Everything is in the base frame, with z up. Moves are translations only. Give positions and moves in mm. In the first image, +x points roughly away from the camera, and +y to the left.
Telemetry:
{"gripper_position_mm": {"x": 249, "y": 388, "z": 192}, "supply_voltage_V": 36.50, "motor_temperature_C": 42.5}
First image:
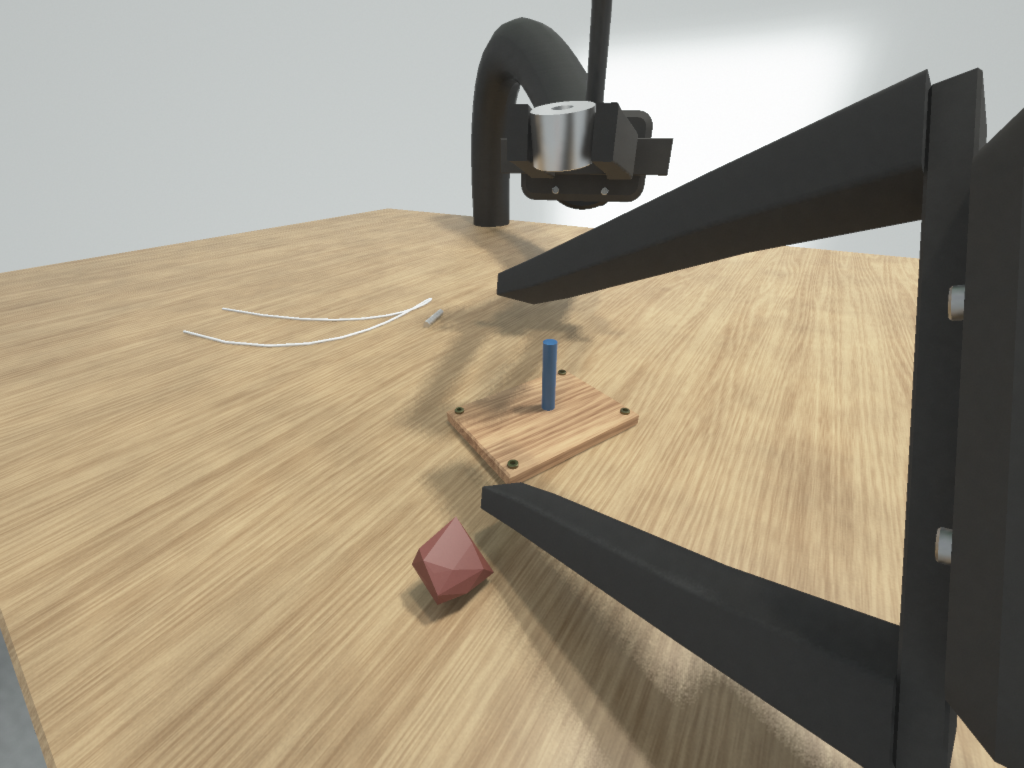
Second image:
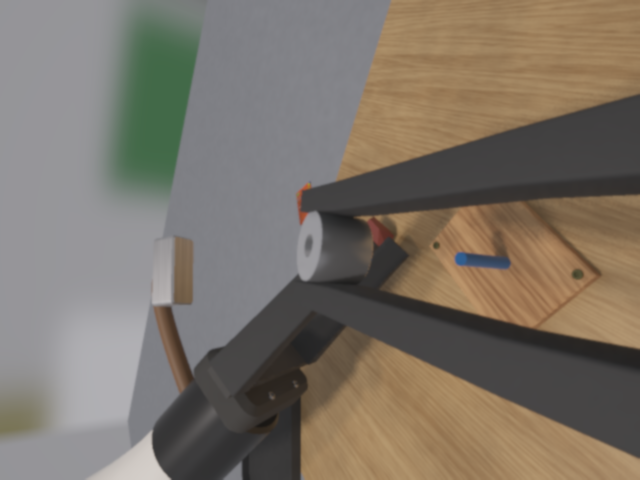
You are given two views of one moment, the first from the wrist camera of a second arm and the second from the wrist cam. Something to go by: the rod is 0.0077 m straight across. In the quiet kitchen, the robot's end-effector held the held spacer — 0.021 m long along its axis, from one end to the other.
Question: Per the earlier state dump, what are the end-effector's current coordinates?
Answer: {"x": 249, "y": 388, "z": 192}
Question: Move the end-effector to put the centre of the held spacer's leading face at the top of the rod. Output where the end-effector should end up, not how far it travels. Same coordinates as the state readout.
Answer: {"x": 236, "y": 391, "z": 110}
